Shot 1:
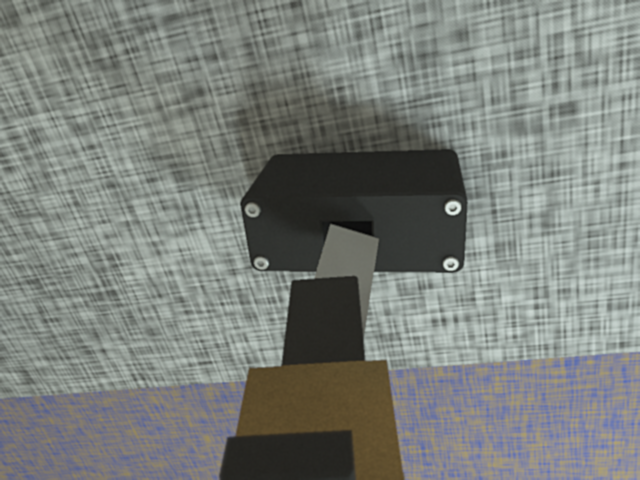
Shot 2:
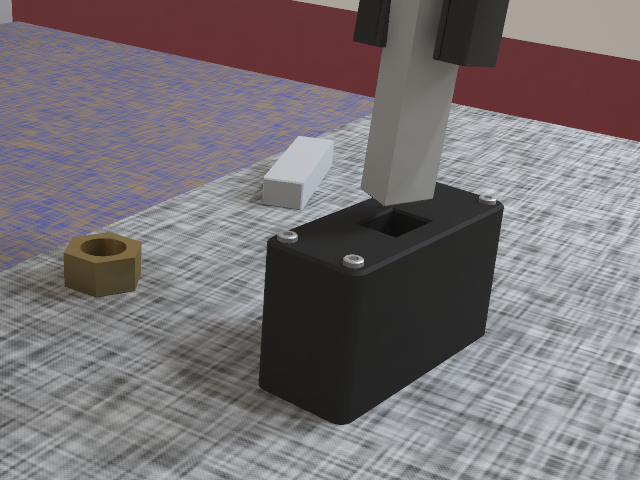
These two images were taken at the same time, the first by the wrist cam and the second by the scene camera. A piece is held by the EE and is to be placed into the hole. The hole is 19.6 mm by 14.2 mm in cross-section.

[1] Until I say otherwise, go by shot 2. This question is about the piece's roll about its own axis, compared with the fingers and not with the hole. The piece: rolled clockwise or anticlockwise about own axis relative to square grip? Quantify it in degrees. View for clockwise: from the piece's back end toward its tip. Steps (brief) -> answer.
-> Across its tip, its midline runs from (373, 198) to (418, 191)
Square in the fingers, that would run from (380, 202) to (411, 188)
So it's rolled about 20° clockwise
Answer: Clockwise, 20°
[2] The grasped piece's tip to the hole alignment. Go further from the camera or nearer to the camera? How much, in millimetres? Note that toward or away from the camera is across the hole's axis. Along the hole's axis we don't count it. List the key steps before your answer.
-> Shot 2: tip at (396, 195), hole at (394, 221)
Shot 1: tip at (350, 244), hole at (347, 238)
Let g be the gap along the axis, d the offset away from shot 2's camera, and s the offset to the right in shot 2
s ≈ -0.3 mm
In shot 2 it looks 8.4 mm out along the axis: 0.94 g + 0.35 d = 8.4
In shot 1 it looks 2.1 mm out along the axis: 0.48 g - 0.64 d + 0.6 s = 2.1
Solving: g = 8.0 mm, d = 2.5 mm
Answer: Nearer, 2.5 mm
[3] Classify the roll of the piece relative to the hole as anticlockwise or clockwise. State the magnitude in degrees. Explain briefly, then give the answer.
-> Across its tip, its midline runs from (373, 198) to (418, 191)
Matched to the hole, that would run from (380, 202) to (411, 188)
So it's rolled about 20° clockwise
Answer: Clockwise, 20°
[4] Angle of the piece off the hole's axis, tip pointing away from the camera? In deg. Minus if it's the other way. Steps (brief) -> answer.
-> Tip at (396, 195)
50 mm back along its center line: (423, 40)
If it were straight, that would be at (413, 36)
The difference has a component of 2.2 px nearer to the camera
At about 0.64 px/mm, that's 2.2 / 0.64 = 3.4 mm
Its back end leans asin(3.4 / 50) = 4° that way, so its tip points further from the camera
Answer: 4
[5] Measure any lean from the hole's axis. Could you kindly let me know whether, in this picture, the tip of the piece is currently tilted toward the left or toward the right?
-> The tip is tilted toward the left.
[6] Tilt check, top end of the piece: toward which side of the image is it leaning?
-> Right
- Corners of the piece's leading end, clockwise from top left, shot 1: (332, 225), (376, 238), (367, 263), (324, 250)
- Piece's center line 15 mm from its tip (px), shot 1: (344, 267)
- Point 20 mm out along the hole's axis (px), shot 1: (341, 264)
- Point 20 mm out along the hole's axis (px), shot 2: (400, 161)
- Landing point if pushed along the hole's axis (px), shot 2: (393, 219)
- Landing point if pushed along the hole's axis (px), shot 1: (352, 234)
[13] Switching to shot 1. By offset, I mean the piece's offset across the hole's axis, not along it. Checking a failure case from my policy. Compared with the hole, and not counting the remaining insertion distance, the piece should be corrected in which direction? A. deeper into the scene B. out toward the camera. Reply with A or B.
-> A
